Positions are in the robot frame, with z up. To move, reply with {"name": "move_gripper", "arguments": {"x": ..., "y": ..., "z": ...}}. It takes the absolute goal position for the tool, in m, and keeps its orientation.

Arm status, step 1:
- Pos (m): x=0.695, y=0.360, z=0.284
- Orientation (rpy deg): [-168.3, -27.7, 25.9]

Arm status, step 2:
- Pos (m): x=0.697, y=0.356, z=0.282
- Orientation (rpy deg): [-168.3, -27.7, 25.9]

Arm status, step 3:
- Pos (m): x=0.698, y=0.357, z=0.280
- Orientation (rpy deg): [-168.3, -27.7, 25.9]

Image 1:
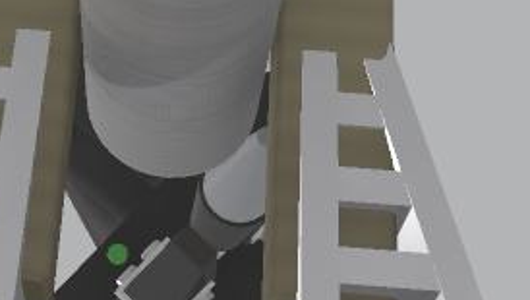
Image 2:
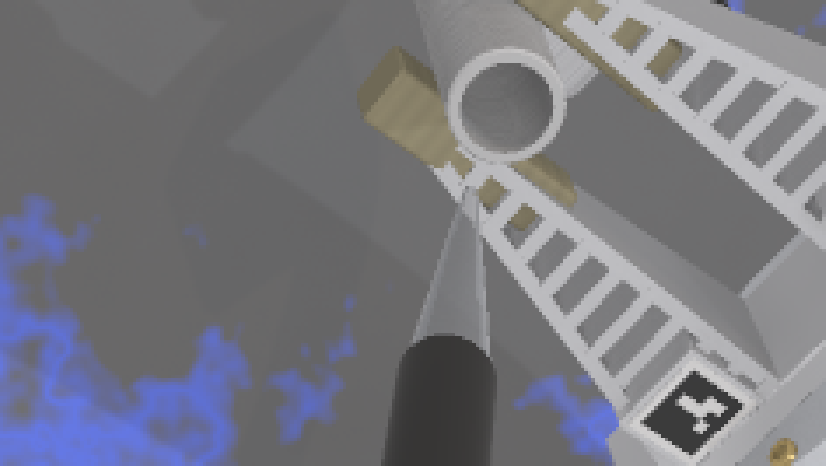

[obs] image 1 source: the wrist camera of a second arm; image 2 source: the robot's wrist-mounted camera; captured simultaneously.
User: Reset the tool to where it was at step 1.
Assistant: {"name": "move_gripper", "arguments": {"x": 0.695, "y": 0.360, "z": 0.284}}

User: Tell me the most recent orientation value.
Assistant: [-168.3, -27.7, 25.9]

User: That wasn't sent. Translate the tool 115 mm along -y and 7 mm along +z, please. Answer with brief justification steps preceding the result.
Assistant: Now at x=0.698, y=0.357, z=0.280
Move by x=0.000, y=-0.115, z=0.007
x: 0.698 + 0.000 = 0.698
y: 0.357 - 0.115 = 0.242
z: 0.280 + 0.007 = 0.287
Answer: {"name": "move_gripper", "arguments": {"x": 0.698, "y": 0.242, "z": 0.287}}
